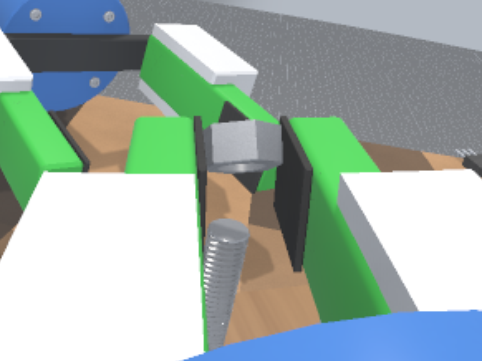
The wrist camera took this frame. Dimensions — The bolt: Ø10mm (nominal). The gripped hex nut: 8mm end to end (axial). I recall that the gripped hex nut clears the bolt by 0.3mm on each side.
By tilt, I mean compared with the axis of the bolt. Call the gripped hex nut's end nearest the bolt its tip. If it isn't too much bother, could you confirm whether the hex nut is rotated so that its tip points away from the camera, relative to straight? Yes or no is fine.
No
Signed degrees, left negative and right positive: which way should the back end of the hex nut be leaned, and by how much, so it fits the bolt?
+14°
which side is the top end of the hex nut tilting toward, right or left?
left
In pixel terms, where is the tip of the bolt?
[229, 229]
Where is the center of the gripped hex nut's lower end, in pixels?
[242, 167]
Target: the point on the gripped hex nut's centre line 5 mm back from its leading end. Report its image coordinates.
[240, 145]
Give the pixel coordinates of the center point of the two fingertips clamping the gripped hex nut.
[238, 162]
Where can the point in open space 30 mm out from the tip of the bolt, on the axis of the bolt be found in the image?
[251, 109]
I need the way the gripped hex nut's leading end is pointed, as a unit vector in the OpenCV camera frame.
[0.03, 0.96, -0.29]
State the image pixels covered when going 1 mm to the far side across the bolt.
2.4
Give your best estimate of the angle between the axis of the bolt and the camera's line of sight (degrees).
57°
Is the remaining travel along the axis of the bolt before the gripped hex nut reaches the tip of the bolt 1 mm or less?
No
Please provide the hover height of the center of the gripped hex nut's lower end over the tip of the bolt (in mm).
16.3 mm
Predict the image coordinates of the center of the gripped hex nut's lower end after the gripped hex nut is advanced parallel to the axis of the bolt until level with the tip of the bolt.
[230, 229]
